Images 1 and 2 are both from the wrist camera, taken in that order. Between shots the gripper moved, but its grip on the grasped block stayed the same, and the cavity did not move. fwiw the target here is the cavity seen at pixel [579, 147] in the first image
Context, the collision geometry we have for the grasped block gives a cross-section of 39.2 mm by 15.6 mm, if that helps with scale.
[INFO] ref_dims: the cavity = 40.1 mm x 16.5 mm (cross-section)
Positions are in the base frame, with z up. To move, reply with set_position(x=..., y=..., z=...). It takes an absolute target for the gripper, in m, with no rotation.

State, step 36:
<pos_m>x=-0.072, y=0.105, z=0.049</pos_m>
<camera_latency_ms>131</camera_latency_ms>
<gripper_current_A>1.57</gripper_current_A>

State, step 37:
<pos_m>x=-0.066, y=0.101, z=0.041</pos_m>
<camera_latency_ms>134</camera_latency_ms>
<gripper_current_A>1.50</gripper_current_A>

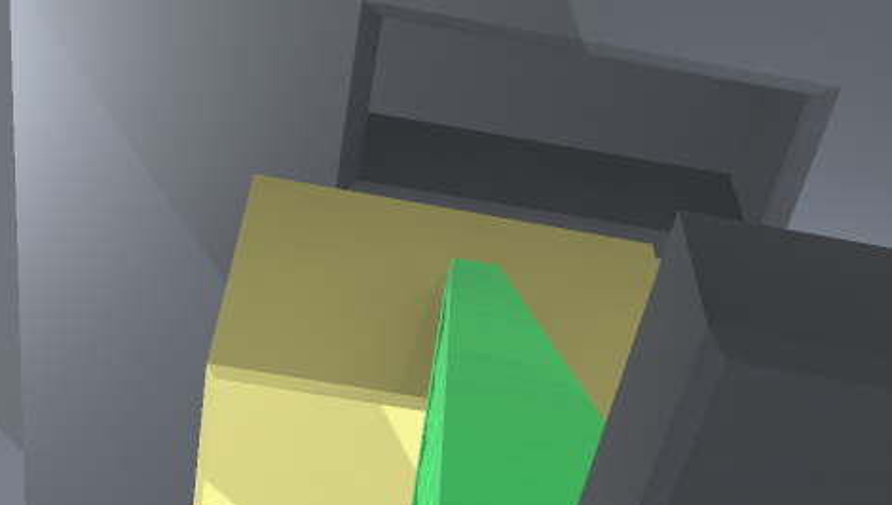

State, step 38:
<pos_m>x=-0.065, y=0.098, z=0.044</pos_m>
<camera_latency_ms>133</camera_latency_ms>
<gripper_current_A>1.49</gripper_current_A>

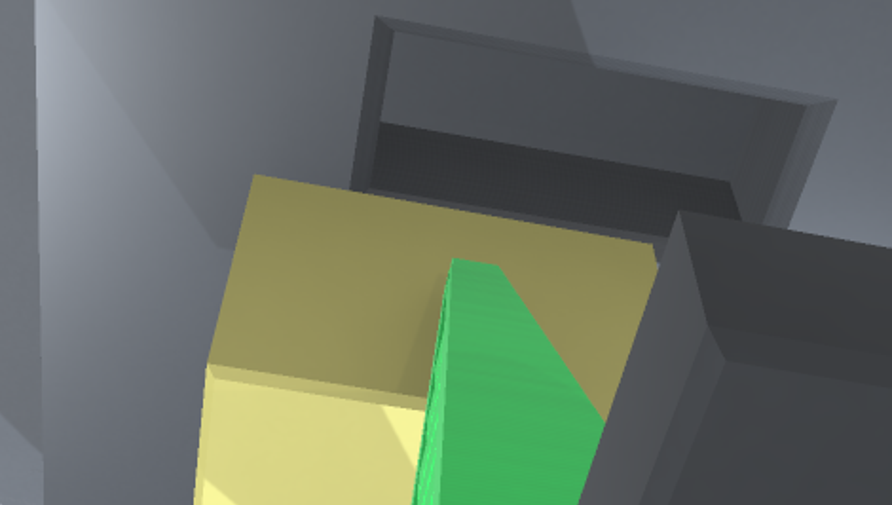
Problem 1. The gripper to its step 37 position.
set_position(x=-0.066, y=0.101, z=0.041)
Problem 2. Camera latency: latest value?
133 ms
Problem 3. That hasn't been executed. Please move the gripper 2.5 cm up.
set_position(x=-0.065, y=0.098, z=0.069)
